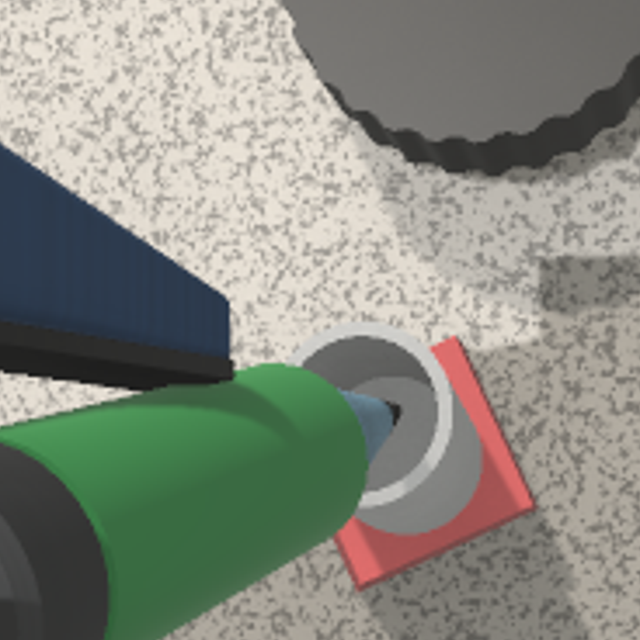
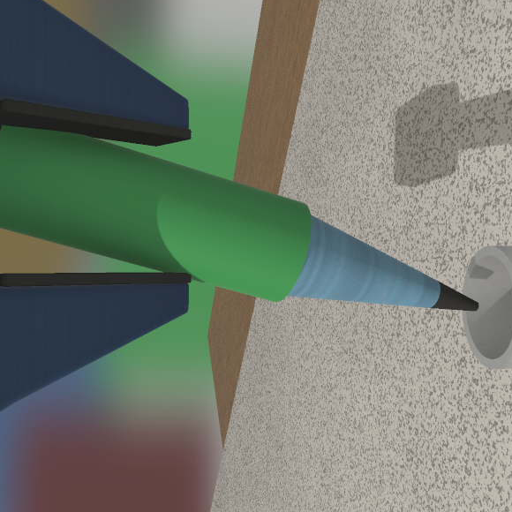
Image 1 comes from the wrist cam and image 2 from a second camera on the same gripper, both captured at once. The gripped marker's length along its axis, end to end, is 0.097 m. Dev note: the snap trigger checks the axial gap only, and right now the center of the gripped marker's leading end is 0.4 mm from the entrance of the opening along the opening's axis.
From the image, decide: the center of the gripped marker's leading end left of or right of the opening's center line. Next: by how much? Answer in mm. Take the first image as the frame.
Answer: right, 4 mm
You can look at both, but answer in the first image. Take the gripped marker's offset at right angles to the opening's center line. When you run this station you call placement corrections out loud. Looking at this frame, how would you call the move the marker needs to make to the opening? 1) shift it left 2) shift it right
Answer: 1
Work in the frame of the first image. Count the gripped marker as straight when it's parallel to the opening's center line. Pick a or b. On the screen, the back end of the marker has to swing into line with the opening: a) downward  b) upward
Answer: b
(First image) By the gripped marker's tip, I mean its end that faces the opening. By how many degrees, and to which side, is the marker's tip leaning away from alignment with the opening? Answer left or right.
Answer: 9 degrees, right
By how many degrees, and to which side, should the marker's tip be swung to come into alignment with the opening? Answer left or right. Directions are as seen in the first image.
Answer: 9 degrees, left
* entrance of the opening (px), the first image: (359,414)
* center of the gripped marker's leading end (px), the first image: (394,411)
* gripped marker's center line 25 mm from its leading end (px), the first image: (323,440)
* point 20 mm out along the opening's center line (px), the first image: (328,385)
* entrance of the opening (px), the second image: (489,307)
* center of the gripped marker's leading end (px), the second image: (475,306)
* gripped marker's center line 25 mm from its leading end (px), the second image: (355,271)
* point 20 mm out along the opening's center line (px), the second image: (379,307)
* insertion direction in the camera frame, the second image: [1.00, 0.00, 0.09]
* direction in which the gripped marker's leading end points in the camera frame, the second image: [0.93, 0.26, 0.24]
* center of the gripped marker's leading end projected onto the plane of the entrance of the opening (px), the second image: (478,306)
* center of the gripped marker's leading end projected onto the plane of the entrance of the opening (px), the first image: (395,411)
